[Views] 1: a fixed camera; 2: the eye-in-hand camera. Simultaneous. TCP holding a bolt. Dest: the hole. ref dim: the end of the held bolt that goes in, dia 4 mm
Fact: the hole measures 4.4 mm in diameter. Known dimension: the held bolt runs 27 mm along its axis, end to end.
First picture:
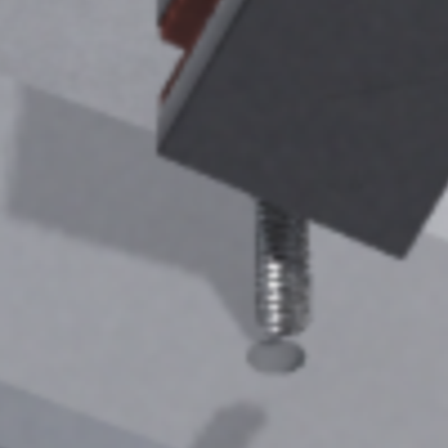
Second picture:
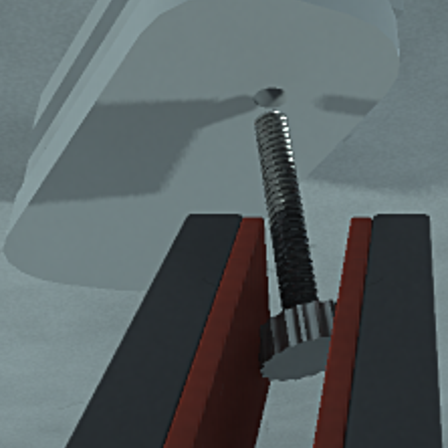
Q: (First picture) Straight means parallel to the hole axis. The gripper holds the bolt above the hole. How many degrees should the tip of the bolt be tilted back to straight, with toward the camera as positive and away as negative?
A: +9°

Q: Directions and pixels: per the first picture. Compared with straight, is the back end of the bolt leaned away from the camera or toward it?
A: Toward the camera

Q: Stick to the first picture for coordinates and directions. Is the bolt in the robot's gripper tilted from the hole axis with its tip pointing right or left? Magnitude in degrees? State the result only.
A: 0°

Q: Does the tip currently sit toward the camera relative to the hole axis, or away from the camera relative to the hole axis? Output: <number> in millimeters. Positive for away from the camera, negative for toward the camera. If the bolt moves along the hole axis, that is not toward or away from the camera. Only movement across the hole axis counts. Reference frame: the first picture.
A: 0.0
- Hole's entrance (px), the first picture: (275, 356)
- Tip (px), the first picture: (283, 320)
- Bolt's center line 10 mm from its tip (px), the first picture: (281, 223)
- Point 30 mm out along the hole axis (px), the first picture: (271, 16)
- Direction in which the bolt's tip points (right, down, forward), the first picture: [-0.04, 0.67, 0.74]
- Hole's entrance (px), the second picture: (271, 98)
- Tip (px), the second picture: (270, 119)
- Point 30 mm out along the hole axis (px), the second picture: (264, 362)
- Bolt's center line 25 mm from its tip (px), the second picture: (305, 333)
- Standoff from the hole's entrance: 3.3 mm
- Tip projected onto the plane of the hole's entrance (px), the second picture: (270, 95)
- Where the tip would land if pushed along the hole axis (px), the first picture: (284, 357)
